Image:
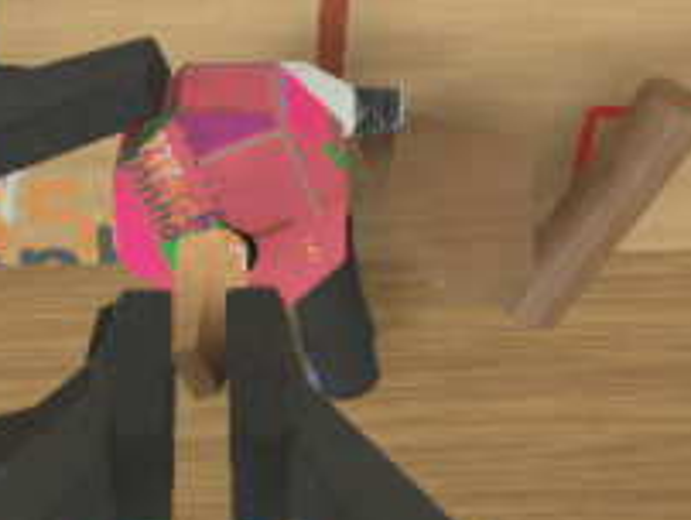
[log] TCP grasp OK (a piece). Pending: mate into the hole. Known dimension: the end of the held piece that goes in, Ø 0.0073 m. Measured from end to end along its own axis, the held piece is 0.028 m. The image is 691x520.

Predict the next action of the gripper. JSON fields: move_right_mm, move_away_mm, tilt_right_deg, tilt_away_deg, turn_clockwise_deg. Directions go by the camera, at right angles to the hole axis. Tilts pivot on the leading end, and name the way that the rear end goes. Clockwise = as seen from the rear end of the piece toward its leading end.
{"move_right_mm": 1.2, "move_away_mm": 0.3, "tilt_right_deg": 4, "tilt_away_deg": 0, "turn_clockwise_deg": 0}
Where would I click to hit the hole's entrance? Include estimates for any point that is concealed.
(230, 252)
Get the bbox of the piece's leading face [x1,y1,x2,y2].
[194, 227, 248, 274]
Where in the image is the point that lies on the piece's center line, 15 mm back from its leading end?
(208, 312)
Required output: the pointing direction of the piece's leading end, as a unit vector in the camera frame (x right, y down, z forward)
[0.11, -0.58, 0.81]
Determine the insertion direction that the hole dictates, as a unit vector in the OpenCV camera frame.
[0.04, -0.58, 0.81]
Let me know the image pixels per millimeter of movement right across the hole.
7.4
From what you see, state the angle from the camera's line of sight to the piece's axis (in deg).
31.7
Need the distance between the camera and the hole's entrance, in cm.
17.7 cm
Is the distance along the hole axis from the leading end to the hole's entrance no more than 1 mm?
Yes
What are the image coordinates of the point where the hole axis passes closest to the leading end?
(230, 254)
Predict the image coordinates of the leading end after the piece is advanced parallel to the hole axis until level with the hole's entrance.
(221, 249)
